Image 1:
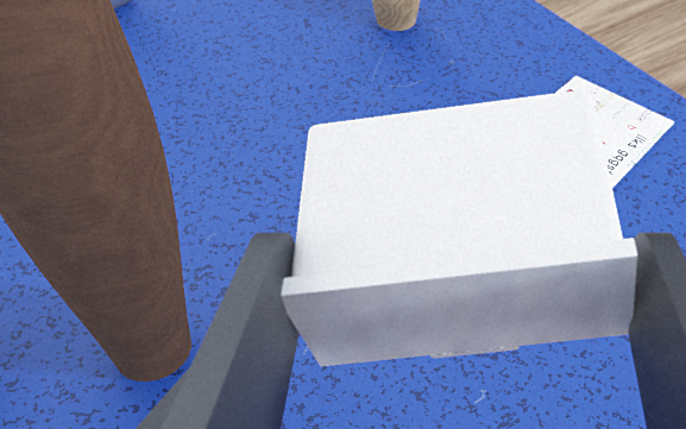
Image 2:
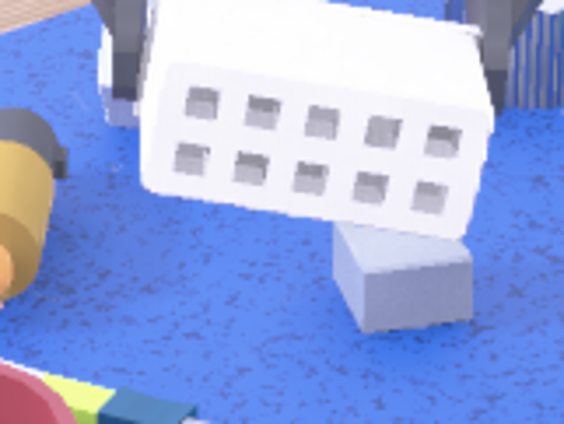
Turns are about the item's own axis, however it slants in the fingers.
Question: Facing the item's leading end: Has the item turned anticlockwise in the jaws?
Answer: No

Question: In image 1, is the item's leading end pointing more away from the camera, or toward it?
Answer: Away
